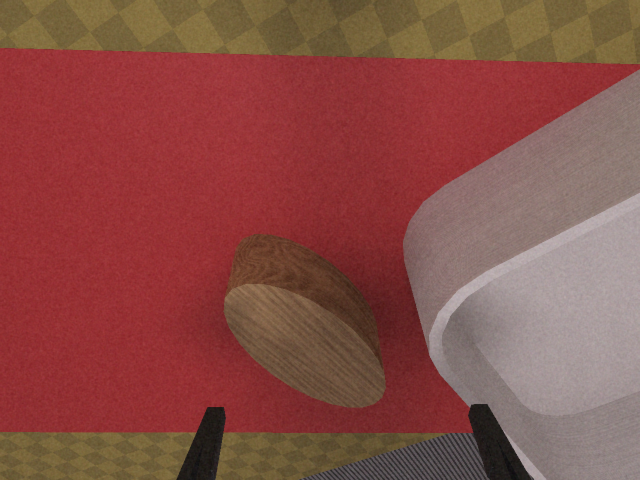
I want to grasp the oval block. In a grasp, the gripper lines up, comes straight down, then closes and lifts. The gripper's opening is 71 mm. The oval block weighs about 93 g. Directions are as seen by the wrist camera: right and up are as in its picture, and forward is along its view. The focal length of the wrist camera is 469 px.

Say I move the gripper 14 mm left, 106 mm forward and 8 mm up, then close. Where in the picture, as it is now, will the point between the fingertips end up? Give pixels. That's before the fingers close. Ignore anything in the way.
[309, 321]

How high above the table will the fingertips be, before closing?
17 mm

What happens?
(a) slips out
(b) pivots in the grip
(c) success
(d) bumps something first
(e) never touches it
c

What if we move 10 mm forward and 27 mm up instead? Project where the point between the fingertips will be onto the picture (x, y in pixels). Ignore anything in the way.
[345, 313]

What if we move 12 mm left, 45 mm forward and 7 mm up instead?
[308, 350]
